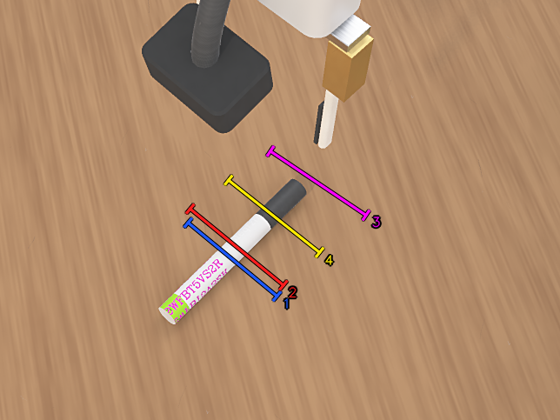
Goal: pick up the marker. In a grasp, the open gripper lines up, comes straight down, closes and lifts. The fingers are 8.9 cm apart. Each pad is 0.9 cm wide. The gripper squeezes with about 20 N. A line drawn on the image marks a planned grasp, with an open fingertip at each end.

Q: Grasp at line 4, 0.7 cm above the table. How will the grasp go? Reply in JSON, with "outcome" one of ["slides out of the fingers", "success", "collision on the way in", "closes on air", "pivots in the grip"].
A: {"outcome": "success"}
